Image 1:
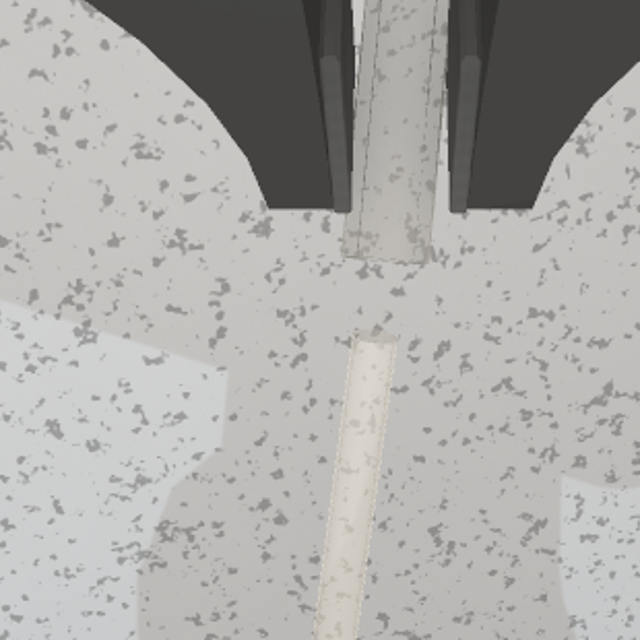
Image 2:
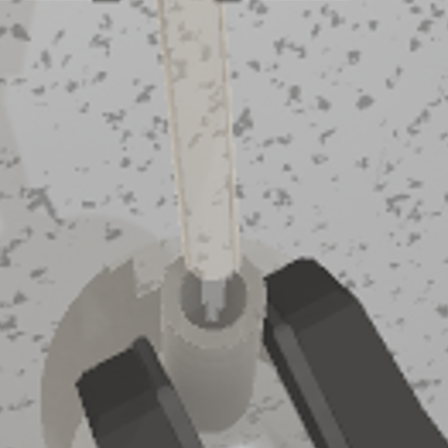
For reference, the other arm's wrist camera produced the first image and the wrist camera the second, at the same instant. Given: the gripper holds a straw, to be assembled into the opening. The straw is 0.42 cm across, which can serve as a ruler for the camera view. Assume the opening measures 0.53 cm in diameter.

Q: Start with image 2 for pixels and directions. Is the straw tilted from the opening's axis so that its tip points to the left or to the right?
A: Right
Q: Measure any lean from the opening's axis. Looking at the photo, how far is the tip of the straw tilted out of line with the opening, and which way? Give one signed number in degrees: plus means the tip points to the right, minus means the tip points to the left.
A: 3.9°
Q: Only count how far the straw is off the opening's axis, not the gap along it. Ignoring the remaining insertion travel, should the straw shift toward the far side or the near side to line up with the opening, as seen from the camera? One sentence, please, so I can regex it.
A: It should shift toward the near side.
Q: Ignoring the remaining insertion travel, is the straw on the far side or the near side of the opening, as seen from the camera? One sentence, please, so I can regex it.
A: It is on the far side.
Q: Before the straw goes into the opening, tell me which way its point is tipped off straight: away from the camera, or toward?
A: Toward
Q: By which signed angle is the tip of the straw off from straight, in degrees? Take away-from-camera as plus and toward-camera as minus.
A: -11.6°
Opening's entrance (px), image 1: (385, 260)
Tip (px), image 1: (374, 336)
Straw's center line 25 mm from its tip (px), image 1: (341, 587)
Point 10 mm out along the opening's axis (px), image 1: (375, 370)
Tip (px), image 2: (212, 255)
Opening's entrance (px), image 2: (213, 295)
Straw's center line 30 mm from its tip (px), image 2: (191, 20)
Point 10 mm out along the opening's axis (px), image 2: (215, 258)
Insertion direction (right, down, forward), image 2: [0.00, 0.46, 0.89]
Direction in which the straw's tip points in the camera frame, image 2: [0.05, 0.63, 0.78]
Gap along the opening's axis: 7.1 mm
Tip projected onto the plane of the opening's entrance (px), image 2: (210, 281)
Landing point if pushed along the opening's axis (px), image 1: (381, 259)
